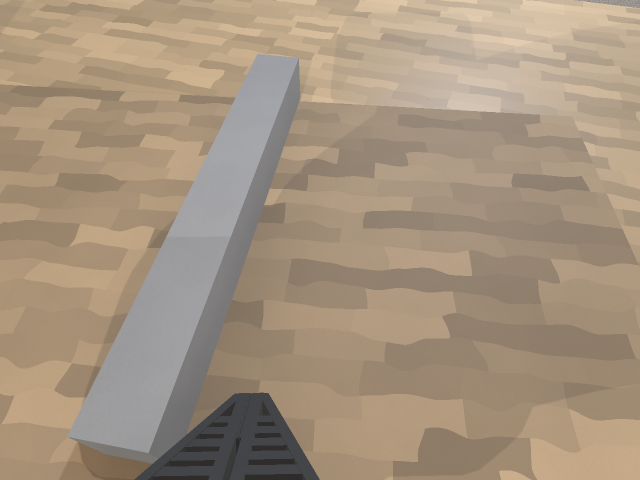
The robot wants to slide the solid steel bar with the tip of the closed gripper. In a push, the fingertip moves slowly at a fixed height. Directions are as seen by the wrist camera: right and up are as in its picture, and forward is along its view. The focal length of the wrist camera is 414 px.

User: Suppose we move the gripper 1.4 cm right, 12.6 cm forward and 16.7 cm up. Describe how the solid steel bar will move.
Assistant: It slides along with almost no turn.

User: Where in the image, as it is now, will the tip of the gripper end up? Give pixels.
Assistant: (307, 64)

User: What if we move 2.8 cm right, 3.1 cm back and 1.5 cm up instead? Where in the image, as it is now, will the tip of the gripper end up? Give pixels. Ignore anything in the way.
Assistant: (343, 406)

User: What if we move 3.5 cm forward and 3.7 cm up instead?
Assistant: (266, 289)

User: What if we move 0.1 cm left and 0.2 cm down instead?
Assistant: (249, 419)
